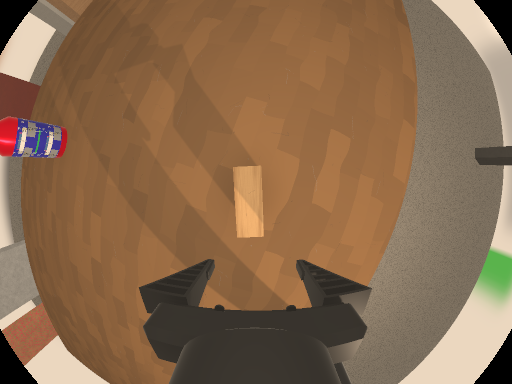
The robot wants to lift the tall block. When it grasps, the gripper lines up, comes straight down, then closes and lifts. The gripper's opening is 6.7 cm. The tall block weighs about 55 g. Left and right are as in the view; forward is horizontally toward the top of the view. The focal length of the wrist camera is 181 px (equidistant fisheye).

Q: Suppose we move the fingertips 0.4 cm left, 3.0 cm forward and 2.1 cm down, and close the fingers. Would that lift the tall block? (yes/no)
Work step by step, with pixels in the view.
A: Open fingertips: [213, 222] and [288, 223]
Their height above the table: 6.0 cm
Way in: clear.
The fingers overlap it by 1.4 cm from their tips.
Width at the pads: 2.1 cm
Once gripped, the pads press on it head-on.
Weight: about 55 g
Center of mass: [250, 197], 2.0 cm horizontally from the middle of where it's gripped
The pads can hold that.
Answer: yes

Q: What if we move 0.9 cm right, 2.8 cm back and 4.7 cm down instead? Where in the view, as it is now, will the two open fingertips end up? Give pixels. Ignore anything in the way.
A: [233, 266] and [293, 266]

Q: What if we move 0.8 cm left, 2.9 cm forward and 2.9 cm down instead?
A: [211, 221] and [282, 222]

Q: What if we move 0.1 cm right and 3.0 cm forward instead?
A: [213, 229] and [299, 229]

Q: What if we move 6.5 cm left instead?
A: [148, 256] and [217, 263]

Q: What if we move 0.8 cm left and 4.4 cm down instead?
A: [215, 244] and [279, 244]

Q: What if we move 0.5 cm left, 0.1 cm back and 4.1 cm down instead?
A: [218, 246] and [282, 246]

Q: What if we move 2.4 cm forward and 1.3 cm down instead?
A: [216, 231] and [294, 231]

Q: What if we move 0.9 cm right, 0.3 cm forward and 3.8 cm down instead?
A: [231, 244] and [297, 244]
